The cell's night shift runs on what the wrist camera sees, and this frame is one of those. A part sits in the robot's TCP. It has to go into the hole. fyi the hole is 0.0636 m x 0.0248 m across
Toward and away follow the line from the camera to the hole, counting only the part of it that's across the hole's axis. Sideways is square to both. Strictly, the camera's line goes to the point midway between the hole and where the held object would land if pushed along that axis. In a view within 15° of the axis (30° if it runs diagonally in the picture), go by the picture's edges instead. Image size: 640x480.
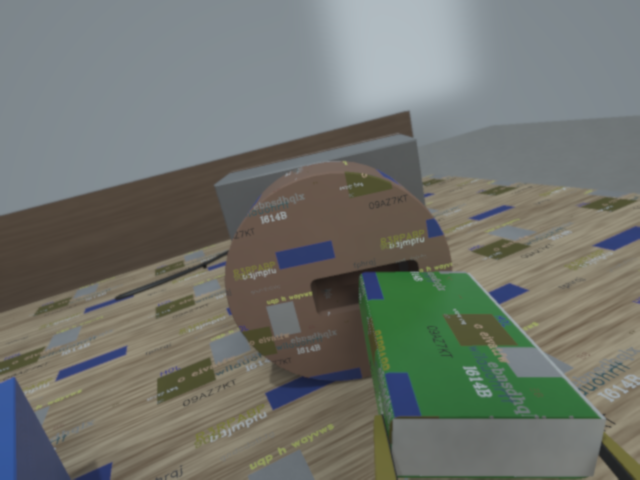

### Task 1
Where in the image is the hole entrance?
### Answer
[366, 288]
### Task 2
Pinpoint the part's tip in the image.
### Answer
[413, 290]
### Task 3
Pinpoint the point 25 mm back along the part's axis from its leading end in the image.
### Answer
[423, 310]
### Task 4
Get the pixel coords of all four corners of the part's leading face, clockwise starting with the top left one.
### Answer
[359, 272], [469, 271], [465, 308], [359, 309]
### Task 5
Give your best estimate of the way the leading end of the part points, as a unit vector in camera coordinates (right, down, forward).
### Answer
[0.03, -0.29, 0.96]
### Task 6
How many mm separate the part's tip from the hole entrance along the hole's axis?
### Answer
4.5 mm
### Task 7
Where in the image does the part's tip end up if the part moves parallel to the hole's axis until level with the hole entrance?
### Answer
[411, 287]
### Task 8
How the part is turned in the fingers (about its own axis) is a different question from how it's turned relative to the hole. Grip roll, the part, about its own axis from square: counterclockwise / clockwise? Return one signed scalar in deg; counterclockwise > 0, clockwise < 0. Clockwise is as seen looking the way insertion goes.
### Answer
+1
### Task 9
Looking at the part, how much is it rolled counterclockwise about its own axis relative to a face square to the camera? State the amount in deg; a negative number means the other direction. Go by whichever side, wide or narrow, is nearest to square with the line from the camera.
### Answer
-27
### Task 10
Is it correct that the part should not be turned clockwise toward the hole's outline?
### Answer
Yes
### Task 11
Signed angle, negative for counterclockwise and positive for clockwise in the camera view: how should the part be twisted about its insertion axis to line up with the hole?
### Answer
-11°
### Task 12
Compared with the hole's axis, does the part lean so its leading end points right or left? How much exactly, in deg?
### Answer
1 deg right
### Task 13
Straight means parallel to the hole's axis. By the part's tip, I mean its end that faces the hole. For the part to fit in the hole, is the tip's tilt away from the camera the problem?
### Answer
Yes
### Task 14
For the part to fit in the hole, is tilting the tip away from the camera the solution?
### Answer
No
